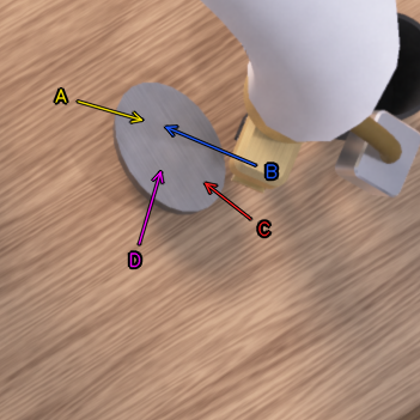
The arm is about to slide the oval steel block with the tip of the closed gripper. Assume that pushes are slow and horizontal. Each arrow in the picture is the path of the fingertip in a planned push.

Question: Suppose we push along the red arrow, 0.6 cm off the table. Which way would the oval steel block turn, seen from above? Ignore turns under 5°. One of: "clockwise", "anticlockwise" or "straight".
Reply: straight
